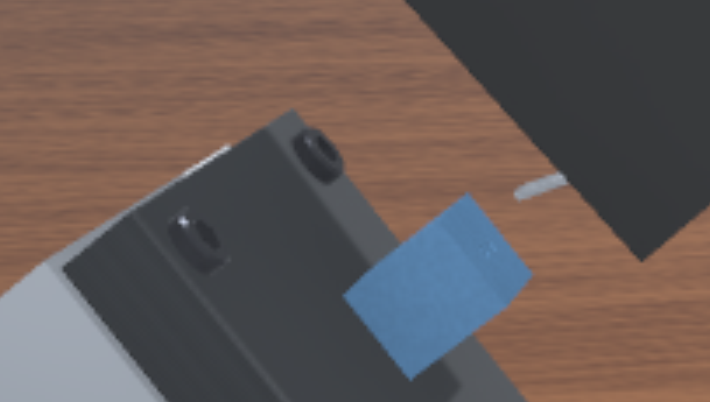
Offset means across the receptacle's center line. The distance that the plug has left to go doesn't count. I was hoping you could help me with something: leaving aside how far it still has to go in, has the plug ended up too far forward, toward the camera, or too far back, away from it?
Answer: back

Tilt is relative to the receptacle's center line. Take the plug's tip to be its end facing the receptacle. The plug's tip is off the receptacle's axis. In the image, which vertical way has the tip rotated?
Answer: Up

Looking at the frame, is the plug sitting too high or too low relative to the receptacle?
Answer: Too high

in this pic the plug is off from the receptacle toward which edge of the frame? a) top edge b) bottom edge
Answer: a

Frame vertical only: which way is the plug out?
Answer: Toward the top
